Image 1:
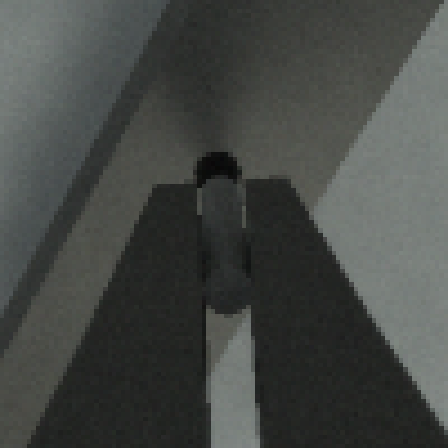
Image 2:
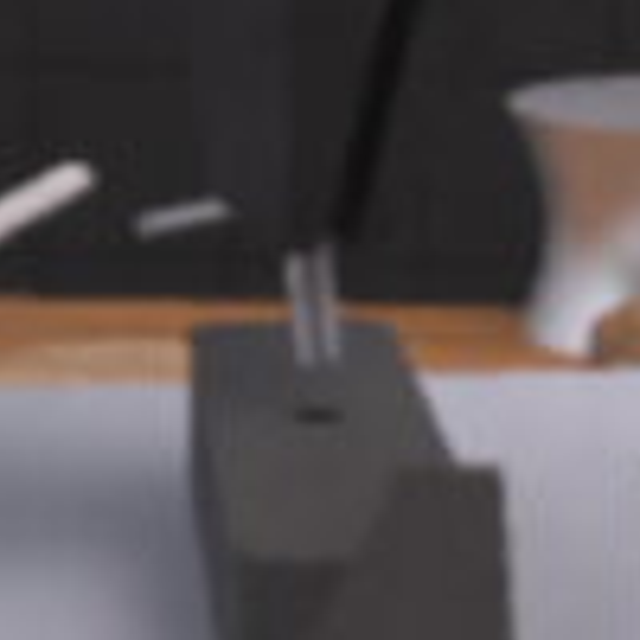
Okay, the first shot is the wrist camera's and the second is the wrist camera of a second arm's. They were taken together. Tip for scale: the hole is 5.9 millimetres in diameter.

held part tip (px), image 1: (220, 195)
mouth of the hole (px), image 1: (217, 173)
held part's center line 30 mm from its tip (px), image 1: (227, 286)
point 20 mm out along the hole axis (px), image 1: (221, 250)
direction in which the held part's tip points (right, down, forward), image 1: [-0.06, -0.27, 0.96]
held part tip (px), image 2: (318, 360)
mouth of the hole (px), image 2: (317, 415)
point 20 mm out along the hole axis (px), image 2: (315, 242)
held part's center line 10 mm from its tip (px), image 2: (309, 272)
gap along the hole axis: 6.4 mm
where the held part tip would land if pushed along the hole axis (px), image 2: (319, 414)
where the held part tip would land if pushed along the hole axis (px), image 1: (219, 172)

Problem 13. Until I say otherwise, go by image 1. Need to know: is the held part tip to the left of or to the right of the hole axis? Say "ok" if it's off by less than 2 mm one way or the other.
ok

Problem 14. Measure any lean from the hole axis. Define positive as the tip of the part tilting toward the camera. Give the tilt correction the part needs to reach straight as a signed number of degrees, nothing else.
9
